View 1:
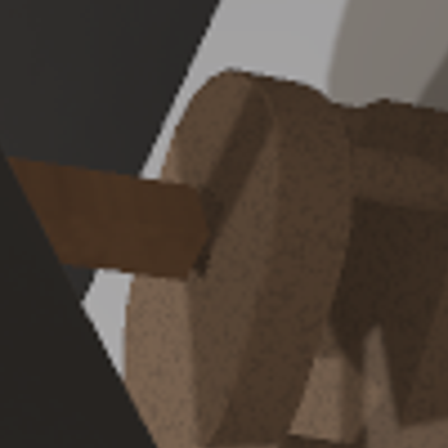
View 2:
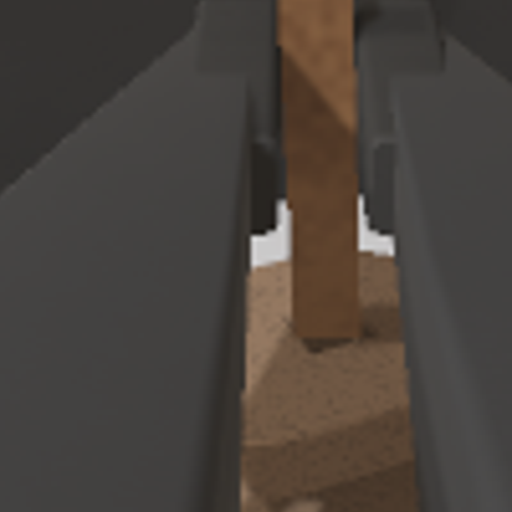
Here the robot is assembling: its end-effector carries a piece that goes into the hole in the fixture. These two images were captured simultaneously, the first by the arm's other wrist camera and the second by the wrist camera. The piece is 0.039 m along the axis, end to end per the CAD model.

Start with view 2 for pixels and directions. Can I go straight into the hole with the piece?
No. Roll the piece 25° anticlockwise, as seen from its rear end. Then slide it straight in.
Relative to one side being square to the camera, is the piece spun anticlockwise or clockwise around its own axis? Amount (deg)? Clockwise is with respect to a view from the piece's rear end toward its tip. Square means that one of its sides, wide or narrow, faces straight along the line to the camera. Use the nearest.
Hard to tell from this view: probably between 13° clockwise and 21° anticlockwise. A closer look or another angle would help.
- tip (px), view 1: (190, 233)
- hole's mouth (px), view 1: (200, 229)
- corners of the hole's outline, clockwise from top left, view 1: (198, 185), (222, 208), (203, 275), (180, 250)
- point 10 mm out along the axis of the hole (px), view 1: (110, 213)
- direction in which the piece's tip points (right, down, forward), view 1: [0.97, 0.16, 0.17]
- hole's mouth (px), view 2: (330, 325)
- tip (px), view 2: (326, 319)
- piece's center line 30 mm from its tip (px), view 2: (317, 69)
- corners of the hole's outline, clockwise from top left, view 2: (285, 317), (345, 301), (376, 334), (314, 351)
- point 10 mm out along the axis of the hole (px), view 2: (329, 247)
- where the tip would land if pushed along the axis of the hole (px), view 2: (326, 328)
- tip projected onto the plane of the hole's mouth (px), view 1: (200, 235)
